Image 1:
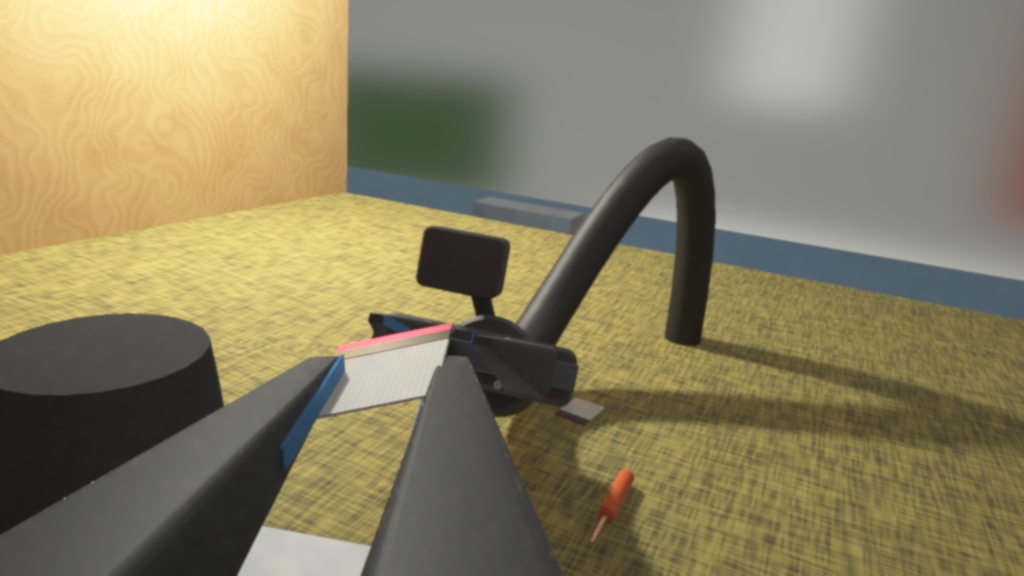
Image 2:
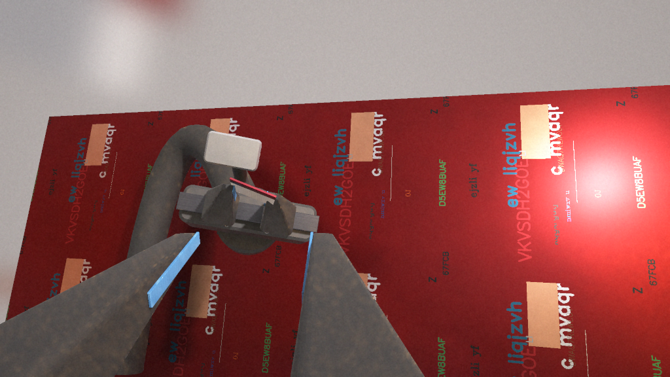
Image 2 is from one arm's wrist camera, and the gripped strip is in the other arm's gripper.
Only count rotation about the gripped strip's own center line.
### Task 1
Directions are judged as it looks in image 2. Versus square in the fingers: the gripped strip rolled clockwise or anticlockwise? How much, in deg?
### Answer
12° clockwise

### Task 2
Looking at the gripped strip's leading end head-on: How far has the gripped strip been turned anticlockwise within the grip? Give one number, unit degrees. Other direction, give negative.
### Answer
-12

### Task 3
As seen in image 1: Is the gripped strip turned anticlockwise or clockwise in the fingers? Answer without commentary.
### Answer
anticlockwise

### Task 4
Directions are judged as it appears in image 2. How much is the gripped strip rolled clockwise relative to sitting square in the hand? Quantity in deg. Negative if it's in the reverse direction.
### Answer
12
